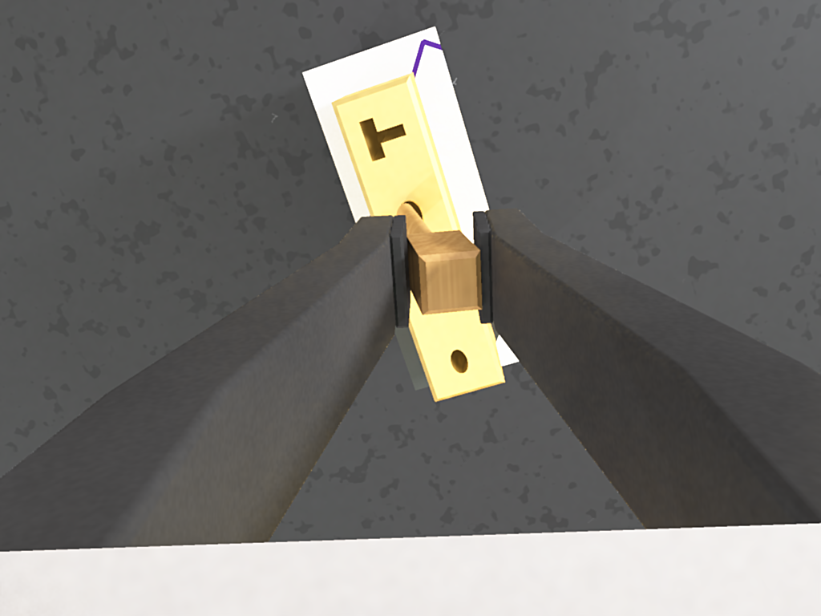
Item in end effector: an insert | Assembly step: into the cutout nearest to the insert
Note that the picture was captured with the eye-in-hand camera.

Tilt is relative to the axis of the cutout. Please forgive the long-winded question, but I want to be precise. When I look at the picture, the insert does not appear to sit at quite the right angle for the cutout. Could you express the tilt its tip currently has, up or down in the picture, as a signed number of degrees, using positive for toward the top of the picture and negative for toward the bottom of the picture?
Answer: -2°

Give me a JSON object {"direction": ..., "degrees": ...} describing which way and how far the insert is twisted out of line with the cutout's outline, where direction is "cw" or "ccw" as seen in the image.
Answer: {"direction": "cw", "degrees": 15}

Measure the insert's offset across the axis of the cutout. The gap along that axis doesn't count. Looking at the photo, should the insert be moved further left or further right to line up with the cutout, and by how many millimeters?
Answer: Further right, 1.4 mm

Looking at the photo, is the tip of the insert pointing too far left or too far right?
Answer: It's pointing too far left.

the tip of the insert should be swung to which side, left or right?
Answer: right

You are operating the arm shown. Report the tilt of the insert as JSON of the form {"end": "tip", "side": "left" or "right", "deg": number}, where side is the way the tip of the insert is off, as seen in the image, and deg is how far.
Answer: {"end": "tip", "side": "left", "deg": 9}
